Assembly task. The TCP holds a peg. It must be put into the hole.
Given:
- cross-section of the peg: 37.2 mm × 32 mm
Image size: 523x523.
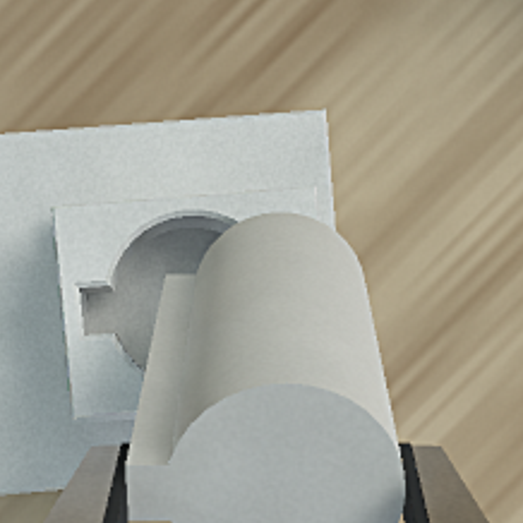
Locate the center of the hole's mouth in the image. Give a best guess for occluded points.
[194, 302]
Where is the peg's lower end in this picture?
[279, 296]
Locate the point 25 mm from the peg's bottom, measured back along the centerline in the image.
[281, 346]
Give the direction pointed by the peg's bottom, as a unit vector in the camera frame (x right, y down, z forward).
[0.00, -0.47, 0.88]
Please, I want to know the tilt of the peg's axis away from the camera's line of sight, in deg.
20
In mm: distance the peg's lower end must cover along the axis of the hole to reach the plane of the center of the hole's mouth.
Unclear from nearly end-on: about 0 to 19 mm. A side view would help.
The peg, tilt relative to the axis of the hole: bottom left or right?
Right
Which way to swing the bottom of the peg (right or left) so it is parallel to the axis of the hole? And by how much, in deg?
4 deg left
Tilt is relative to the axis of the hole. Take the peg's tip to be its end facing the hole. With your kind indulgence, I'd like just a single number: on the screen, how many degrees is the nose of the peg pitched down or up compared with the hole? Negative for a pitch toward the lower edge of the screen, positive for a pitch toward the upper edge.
+23°
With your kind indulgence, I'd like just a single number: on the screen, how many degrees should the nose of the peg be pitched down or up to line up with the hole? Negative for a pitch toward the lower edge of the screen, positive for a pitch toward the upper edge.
-23°
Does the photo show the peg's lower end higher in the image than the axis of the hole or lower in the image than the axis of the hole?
Higher
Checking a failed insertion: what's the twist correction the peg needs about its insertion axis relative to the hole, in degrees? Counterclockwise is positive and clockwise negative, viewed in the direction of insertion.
4°
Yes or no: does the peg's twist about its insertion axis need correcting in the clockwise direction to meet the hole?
No
